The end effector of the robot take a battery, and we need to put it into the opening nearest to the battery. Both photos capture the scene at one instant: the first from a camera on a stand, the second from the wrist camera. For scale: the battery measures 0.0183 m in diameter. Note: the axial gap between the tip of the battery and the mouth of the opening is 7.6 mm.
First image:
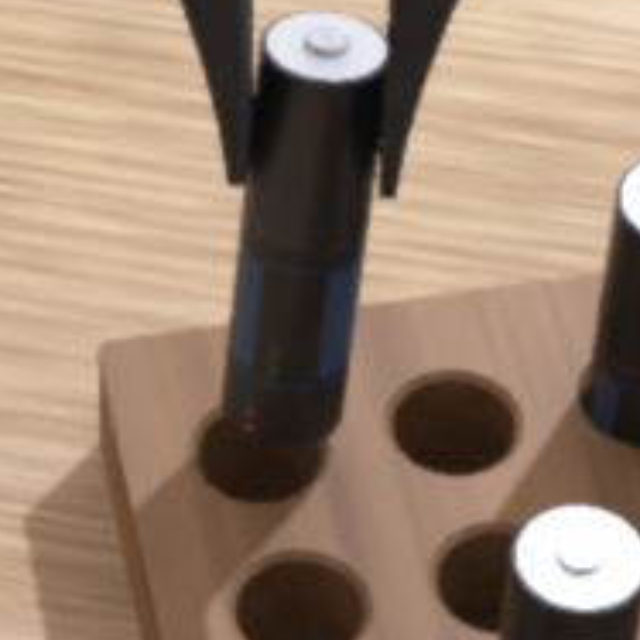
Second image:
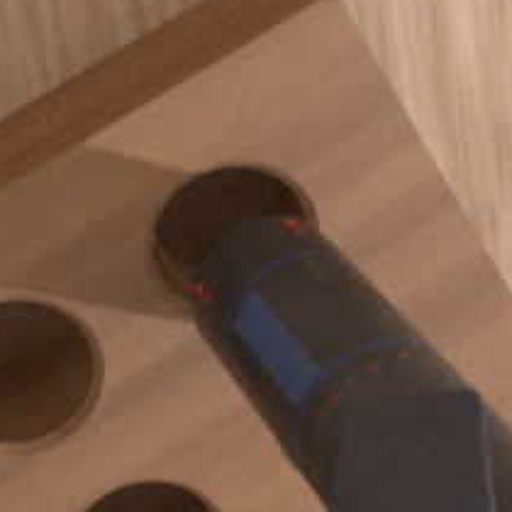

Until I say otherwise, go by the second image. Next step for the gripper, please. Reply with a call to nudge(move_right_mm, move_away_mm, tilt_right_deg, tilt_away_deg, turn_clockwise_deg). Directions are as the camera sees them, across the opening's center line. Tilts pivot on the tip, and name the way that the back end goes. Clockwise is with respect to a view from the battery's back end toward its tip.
nudge(-1.7, -3.1, -10, -4, 0)
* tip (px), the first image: [281, 409]
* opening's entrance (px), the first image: [259, 450]
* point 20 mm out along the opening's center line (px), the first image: [262, 363]
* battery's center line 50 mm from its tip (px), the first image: [315, 135]
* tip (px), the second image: [265, 287]
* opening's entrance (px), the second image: [233, 243]
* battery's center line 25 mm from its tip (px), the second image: [349, 387]
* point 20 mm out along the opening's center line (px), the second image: [260, 318]
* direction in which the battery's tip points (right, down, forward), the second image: [-0.44, -0.28, 0.85]
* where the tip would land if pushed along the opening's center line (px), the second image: [254, 260]
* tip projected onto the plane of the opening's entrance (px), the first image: [280, 441]
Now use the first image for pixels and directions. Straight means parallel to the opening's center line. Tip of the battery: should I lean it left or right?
Right.
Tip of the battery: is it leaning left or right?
Left.
